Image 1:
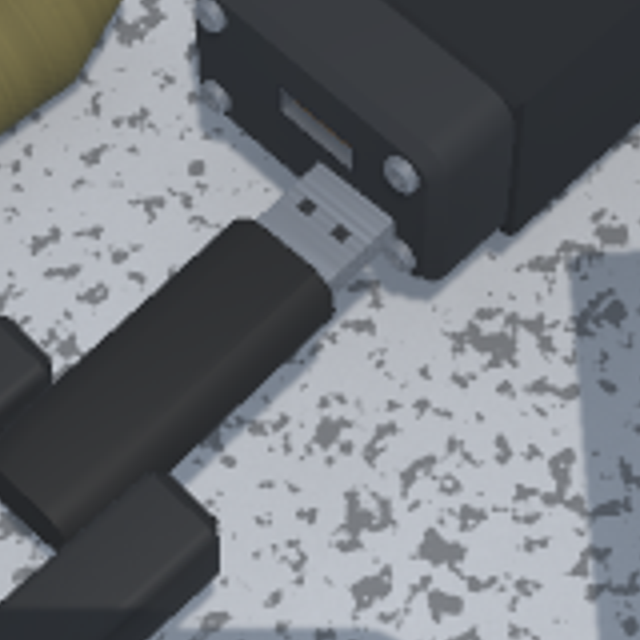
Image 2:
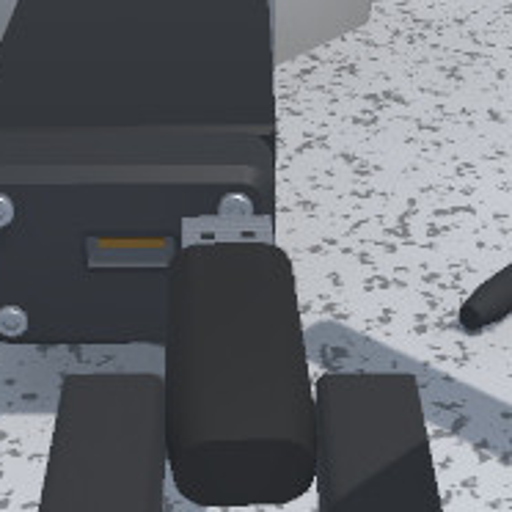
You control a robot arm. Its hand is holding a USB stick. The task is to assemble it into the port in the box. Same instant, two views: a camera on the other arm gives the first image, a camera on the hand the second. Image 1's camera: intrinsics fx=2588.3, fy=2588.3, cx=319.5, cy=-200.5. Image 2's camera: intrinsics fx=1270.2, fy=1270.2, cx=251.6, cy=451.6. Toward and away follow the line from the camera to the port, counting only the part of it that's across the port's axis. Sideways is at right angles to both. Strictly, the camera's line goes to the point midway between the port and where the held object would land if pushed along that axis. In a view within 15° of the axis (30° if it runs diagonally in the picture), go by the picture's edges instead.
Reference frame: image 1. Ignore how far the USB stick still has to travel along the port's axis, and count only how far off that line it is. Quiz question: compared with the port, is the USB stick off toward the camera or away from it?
Toward it
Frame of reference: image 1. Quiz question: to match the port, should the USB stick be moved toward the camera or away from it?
Away from it
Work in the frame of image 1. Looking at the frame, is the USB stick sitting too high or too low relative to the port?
Too low
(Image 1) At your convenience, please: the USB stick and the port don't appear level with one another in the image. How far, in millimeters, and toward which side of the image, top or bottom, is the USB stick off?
Toward the bottom, 10 mm
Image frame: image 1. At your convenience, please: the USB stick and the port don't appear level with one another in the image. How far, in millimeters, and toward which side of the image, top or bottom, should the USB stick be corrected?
Toward the top, 10 mm
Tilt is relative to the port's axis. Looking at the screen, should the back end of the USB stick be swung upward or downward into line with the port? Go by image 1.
upward
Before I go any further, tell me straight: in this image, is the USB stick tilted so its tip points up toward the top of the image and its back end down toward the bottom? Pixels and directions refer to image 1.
Yes
